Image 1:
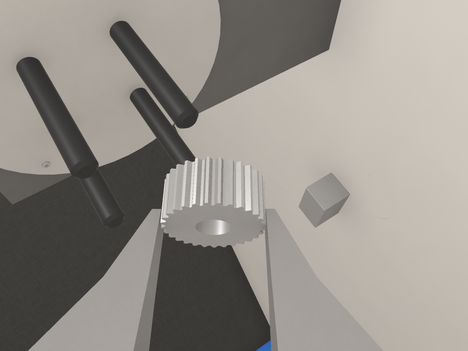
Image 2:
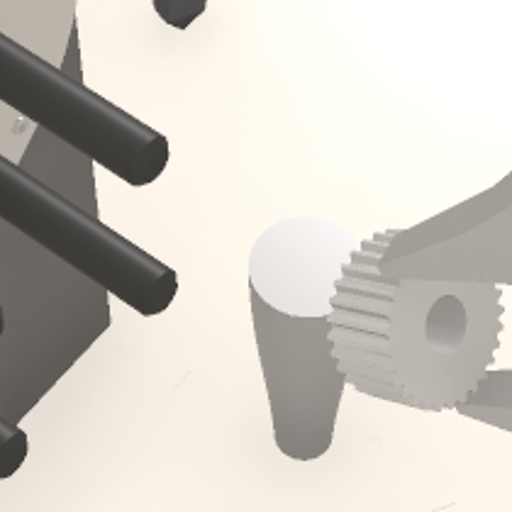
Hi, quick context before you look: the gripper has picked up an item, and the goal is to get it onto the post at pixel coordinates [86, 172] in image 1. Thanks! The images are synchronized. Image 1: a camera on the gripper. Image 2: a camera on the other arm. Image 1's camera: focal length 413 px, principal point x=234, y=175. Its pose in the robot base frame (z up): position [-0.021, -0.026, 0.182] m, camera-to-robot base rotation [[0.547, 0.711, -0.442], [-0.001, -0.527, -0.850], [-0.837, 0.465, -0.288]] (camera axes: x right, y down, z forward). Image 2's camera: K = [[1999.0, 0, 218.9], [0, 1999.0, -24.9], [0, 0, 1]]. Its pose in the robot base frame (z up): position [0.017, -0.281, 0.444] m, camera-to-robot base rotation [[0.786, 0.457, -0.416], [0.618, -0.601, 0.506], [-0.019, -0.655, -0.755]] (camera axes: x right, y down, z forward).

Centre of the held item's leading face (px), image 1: x=214, y=184
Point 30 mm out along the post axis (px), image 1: x=125, y=242
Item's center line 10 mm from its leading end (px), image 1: x=213, y=216
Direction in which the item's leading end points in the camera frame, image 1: [0.00, -0.85, 0.53]
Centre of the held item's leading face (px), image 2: x=387, y=312
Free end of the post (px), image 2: x=156, y=166
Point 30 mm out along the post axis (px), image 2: x=307, y=262
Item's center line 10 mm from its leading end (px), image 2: x=431, y=321
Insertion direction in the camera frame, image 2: [-0.79, -0.46, 0.42]
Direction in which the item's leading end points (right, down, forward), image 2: [-0.65, -0.03, 0.76]
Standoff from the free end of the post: 35.7 mm
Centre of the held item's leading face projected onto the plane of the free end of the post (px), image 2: x=220, y=204
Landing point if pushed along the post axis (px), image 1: x=156, y=104

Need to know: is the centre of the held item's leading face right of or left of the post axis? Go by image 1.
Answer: Right

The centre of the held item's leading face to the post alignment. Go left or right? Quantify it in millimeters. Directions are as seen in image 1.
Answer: Left, 30.7 mm

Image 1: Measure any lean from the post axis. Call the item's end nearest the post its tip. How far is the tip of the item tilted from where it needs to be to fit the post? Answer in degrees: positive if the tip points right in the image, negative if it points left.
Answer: +32.9°

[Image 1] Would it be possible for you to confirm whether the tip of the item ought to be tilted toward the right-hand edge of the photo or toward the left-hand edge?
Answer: It ought to be tilted toward the left-hand edge.

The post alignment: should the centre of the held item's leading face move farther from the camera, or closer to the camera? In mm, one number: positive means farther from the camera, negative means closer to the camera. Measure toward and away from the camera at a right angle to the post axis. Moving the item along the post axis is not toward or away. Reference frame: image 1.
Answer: 11.9

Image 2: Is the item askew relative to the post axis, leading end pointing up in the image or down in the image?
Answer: Down

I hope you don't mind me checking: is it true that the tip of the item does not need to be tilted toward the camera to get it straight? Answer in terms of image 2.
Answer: No

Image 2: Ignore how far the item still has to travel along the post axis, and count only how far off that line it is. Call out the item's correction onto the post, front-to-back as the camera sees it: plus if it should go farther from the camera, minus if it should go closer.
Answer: -32.9 mm

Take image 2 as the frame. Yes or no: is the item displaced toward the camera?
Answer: No
